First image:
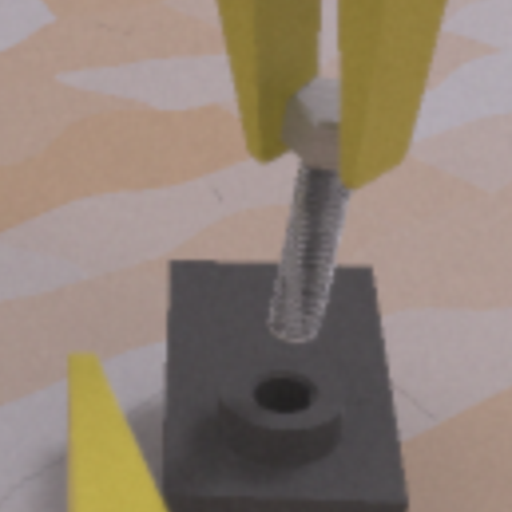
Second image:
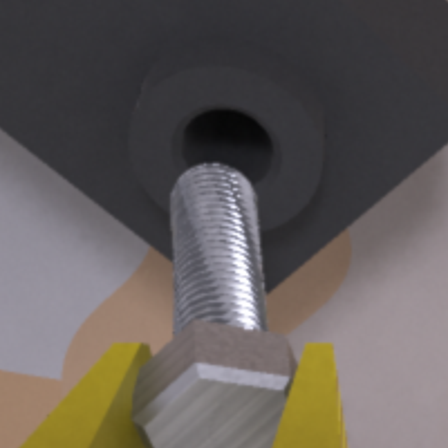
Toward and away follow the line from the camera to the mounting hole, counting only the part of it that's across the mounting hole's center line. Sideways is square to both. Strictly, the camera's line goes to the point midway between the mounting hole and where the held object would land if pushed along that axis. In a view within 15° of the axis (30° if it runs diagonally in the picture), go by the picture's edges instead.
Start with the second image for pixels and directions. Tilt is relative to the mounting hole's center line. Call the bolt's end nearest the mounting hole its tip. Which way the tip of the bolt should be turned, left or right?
It should be turned to the right.

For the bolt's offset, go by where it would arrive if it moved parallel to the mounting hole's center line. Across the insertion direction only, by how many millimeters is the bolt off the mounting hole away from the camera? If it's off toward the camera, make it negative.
-1.1 mm

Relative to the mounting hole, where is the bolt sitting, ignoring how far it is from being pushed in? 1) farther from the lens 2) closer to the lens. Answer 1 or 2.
2
